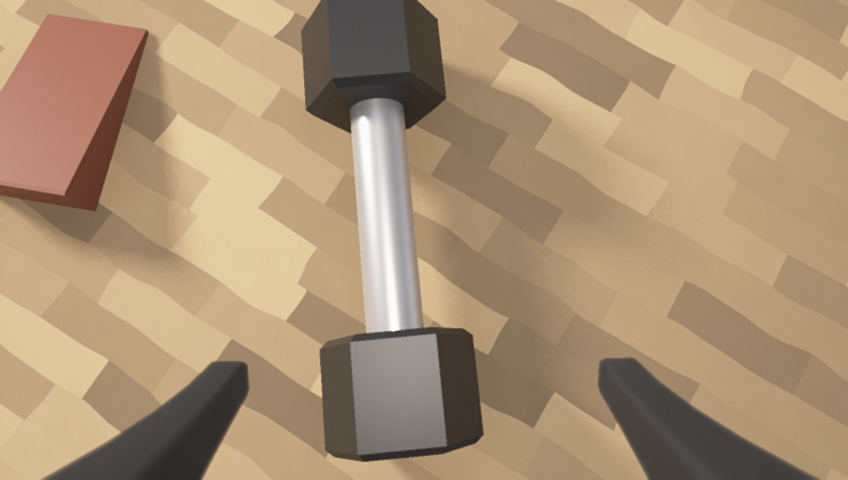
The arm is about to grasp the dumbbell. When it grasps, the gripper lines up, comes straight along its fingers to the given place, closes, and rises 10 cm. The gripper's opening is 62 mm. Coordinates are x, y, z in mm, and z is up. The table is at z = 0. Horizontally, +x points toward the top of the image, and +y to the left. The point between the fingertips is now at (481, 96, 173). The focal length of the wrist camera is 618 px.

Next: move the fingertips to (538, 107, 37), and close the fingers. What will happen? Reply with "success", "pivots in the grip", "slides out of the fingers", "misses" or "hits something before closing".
slides out of the fingers

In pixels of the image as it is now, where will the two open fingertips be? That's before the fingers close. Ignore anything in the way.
(320, 235) and (471, 234)
